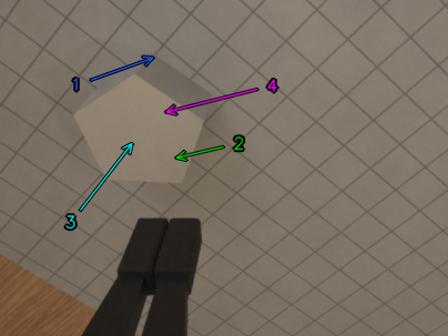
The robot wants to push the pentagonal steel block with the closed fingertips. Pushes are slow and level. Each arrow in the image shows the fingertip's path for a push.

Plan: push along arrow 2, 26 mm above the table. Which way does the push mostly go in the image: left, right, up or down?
left

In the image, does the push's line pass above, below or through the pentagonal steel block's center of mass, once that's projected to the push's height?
Below it

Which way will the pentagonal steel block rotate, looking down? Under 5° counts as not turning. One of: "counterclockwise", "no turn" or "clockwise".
clockwise
